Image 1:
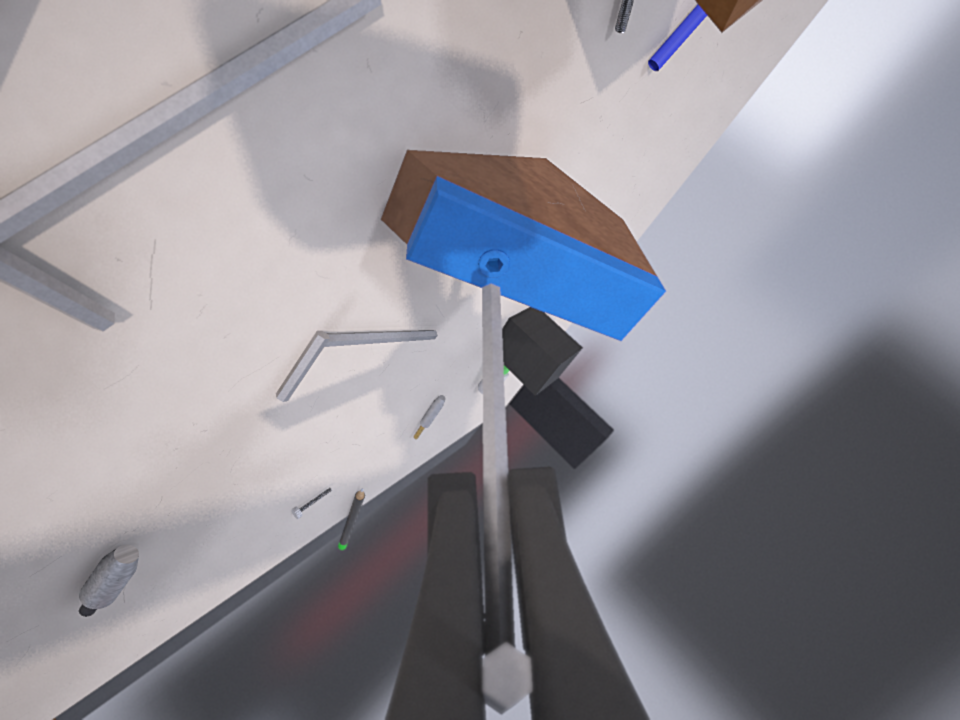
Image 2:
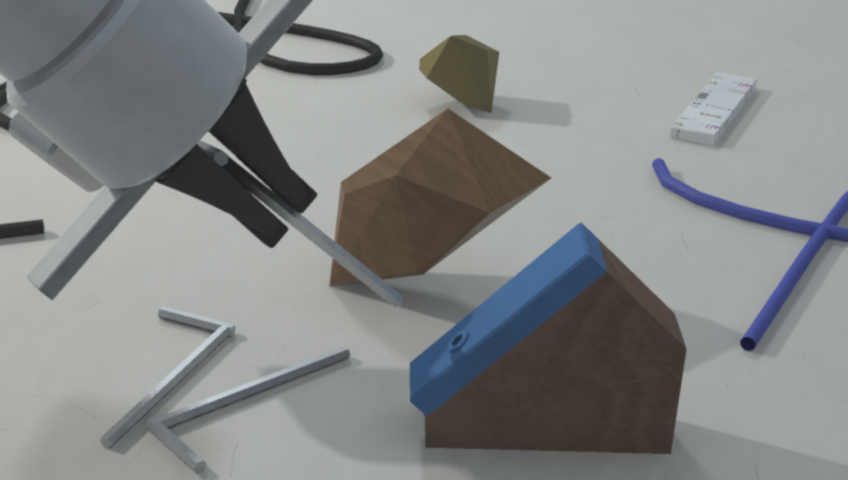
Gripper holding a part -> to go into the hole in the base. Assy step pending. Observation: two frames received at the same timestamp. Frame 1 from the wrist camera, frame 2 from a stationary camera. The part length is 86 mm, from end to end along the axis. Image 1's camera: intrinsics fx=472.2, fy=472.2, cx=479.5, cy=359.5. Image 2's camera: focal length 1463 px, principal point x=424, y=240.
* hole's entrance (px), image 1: x=494, y=265
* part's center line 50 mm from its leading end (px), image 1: x=495, y=475
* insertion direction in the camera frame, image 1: [-0.06, -0.69, 0.73]
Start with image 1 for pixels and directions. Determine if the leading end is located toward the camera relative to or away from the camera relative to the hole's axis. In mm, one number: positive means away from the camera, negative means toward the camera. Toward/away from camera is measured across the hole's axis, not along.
-7.3
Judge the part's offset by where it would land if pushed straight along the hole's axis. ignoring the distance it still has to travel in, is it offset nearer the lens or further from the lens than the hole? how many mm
nearer the lens, 7.3 mm
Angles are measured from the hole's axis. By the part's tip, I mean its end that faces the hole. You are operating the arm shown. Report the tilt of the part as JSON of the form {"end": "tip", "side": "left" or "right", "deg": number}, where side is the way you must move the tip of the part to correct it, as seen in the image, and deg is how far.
{"end": "tip", "side": "left", "deg": 4}
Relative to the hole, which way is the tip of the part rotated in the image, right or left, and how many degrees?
Right, 4 degrees
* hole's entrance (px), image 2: x=456, y=340
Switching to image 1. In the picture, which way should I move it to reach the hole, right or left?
right
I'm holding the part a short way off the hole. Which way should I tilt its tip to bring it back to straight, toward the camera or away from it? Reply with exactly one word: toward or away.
away
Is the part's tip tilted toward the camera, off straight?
Yes.
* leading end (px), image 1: x=490, y=290
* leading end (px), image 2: x=398, y=301
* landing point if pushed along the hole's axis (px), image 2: x=444, y=342
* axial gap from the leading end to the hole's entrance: 22.8 mm
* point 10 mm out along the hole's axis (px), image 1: x=497, y=284
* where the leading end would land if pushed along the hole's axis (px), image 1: x=484, y=244
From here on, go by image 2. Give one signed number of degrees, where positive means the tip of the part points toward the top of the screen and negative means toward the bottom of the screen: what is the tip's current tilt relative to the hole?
3
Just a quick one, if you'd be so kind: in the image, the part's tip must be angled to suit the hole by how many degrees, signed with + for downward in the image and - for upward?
+3°
